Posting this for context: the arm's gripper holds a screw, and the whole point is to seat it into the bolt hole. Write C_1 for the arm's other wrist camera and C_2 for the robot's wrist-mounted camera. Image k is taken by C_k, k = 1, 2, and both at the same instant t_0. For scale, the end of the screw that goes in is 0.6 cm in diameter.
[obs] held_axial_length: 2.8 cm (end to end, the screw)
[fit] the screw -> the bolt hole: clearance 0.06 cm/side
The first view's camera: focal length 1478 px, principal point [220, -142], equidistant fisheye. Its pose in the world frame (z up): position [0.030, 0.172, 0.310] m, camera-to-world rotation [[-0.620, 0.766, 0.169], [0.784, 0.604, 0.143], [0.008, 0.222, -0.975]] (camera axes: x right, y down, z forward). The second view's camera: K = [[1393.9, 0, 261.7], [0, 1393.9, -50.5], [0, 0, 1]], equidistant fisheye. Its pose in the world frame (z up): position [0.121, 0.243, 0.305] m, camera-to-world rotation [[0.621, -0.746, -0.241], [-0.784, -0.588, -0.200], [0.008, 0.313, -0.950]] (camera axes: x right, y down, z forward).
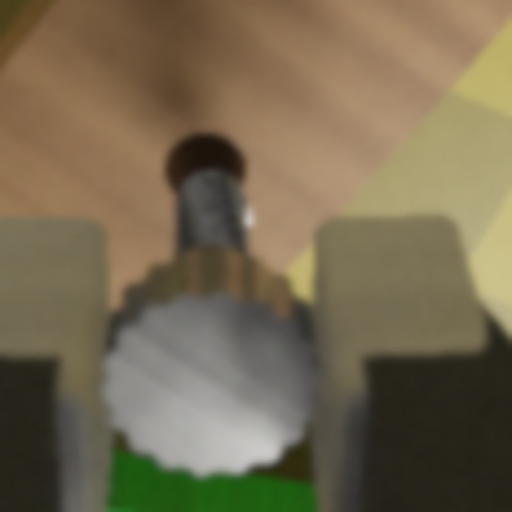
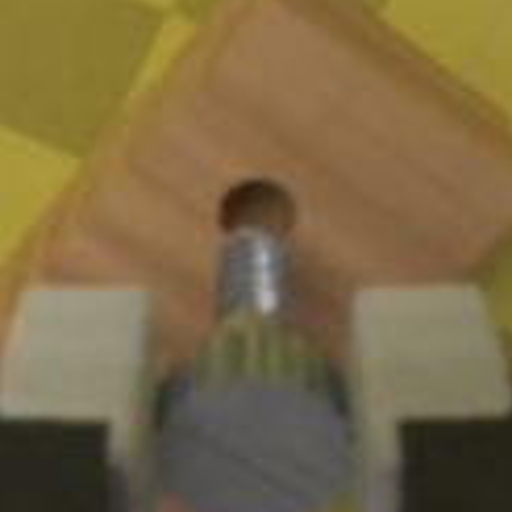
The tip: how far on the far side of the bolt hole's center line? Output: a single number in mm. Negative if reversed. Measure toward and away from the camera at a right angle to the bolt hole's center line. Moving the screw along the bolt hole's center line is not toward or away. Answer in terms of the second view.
0.3
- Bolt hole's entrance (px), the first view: [205, 169]
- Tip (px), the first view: [211, 202]
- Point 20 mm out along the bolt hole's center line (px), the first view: [205, 282]
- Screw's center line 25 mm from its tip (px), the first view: [212, 365]
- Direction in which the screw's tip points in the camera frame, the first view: [-0.01, -0.22, 0.98]
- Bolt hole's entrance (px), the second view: [257, 213]
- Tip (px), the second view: [252, 255]
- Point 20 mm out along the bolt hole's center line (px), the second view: [258, 337]
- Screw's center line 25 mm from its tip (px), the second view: [252, 435]
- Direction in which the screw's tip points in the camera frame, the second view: [-0.01, -0.31, 0.95]
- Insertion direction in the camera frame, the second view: [-0.01, -0.31, 0.95]
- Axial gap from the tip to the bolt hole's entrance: 7.0 mm
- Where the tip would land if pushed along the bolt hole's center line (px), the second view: [252, 216]
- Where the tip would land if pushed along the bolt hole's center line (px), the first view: [211, 167]
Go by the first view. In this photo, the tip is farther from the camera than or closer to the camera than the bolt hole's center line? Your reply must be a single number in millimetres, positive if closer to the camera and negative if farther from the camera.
0.3
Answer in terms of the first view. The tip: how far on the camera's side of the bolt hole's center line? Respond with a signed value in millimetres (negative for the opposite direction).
0.3
